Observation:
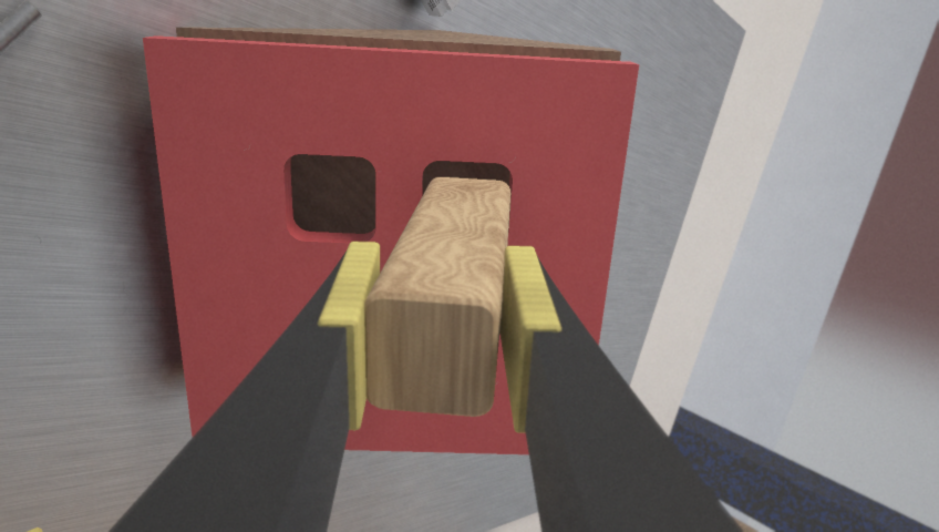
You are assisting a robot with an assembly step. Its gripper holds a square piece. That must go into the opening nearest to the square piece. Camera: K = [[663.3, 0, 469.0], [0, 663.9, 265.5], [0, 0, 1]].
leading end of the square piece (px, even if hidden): [468, 217]
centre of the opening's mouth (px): [465, 205]
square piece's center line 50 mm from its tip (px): [445, 299]
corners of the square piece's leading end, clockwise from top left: [431, 178], [508, 183], [503, 255], [430, 250]
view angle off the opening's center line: 17 degrees
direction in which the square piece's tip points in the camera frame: [0.08, -0.37, 0.93]
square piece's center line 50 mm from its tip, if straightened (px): [475, 302]
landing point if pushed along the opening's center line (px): [467, 209]
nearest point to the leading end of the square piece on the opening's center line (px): [466, 214]
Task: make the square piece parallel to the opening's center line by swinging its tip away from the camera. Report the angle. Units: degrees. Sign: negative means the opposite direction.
-1
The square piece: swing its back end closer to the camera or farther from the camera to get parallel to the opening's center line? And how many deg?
farther, 1 degree
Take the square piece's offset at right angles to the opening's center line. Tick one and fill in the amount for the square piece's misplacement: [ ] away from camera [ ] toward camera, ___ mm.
Away from camera, 1.0 mm
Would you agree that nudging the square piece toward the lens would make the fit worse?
No
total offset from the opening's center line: 1.1 mm
